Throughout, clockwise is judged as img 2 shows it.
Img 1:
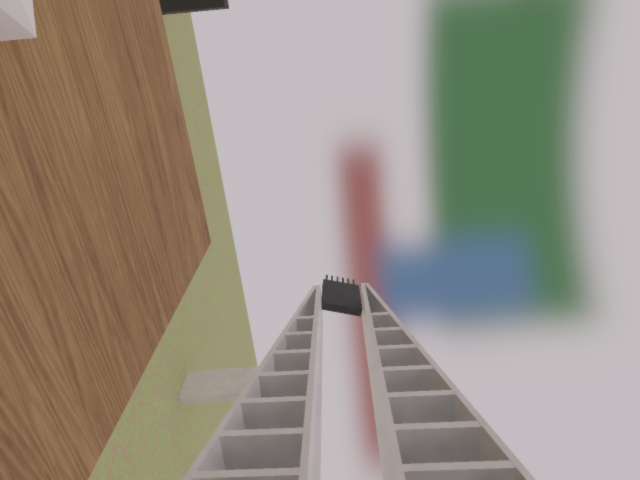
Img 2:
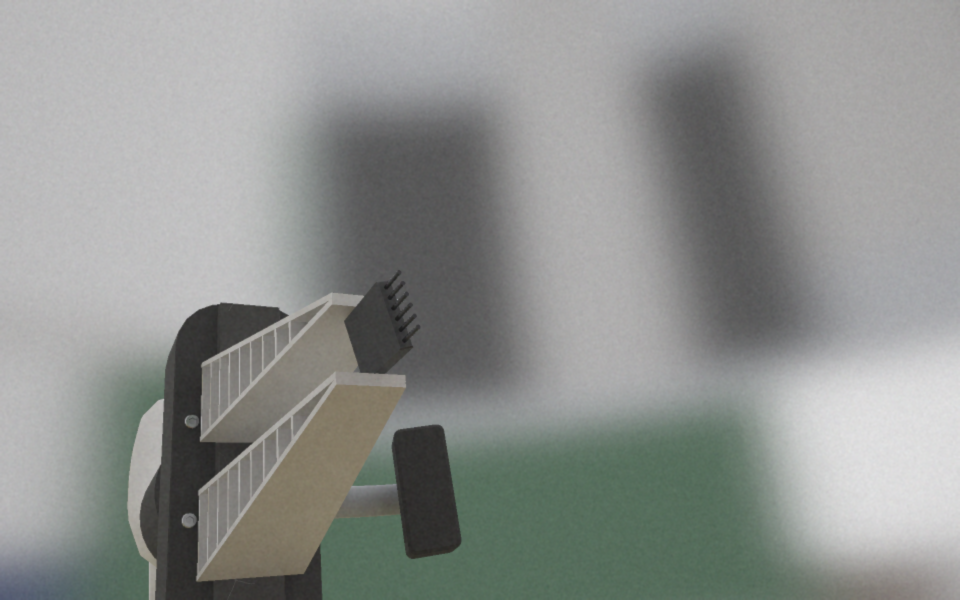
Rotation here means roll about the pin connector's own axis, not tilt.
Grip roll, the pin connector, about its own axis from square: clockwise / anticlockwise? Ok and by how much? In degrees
Anticlockwise, 15°

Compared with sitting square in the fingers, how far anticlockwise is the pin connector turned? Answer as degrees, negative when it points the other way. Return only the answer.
+15

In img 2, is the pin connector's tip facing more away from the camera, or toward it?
Toward
